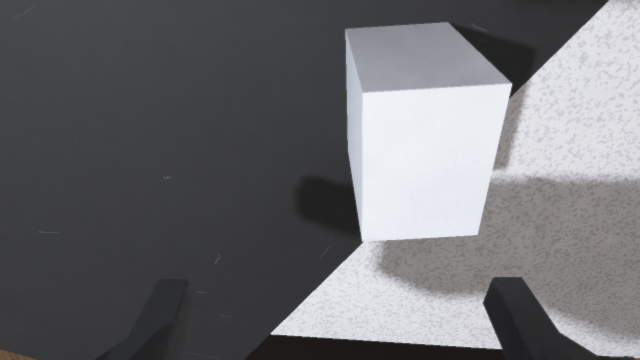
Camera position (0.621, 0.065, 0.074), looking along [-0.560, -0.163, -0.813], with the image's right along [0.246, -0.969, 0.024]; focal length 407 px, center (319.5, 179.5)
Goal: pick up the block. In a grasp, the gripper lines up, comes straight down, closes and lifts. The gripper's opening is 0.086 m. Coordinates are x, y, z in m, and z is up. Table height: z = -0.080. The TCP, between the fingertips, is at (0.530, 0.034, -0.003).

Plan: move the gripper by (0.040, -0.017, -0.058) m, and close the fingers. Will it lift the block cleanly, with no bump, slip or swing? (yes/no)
yes

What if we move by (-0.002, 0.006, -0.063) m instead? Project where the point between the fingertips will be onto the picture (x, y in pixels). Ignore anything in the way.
(315, 170)

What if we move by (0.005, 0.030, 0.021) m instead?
(229, 332)

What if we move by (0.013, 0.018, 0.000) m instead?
(289, 251)
